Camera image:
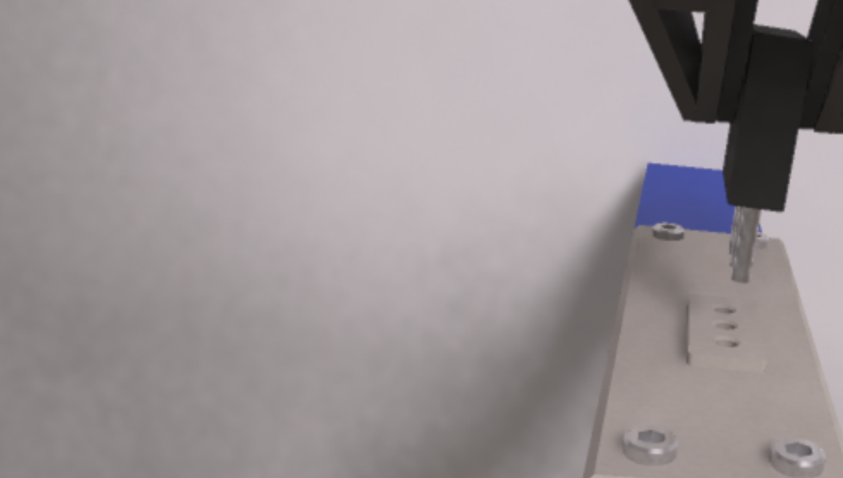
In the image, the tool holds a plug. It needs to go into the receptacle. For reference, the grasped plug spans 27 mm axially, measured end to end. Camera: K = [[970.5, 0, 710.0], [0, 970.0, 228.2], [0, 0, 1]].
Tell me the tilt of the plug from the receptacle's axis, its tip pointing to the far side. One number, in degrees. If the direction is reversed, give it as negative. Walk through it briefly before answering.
If it were straight, the plug would be seen about 72° from end-on
It's seen about 73° from end-on
Its rear end leans 73 - 72 = 1° to the far side, so its tip points to the near side
=> -1
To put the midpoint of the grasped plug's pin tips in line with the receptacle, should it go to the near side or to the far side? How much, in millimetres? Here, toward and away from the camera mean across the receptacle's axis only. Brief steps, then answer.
Tip at (738, 266), receptacle at (725, 324)
Gap along the axis ≈ 7.1 mm
Pushed straight in, it lands at (731, 323)
Its miss has a component of 2.1 px to the far side
Scale that way ≈ 3.16 px/mm
Offset = 2.1 / 3.16 = 0.7 mm
=> near side, 0.7 mm
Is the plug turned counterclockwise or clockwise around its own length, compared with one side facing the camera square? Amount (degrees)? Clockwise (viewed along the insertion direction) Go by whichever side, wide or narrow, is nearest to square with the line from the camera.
counterclockwise, 6°
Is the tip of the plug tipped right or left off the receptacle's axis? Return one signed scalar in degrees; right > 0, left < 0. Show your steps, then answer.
Tip at (738, 266)
20 mm back along its center line: (767, 94)
If it were straight, that would be at (758, 93)
The difference has a component of 8.1 px right
At about 9.12 px/mm, that's 8.1 / 9.12 = 0.9 mm
Its rear end leans asin(0.9 / 20) = 3° that way, so its tip points left
=> -3
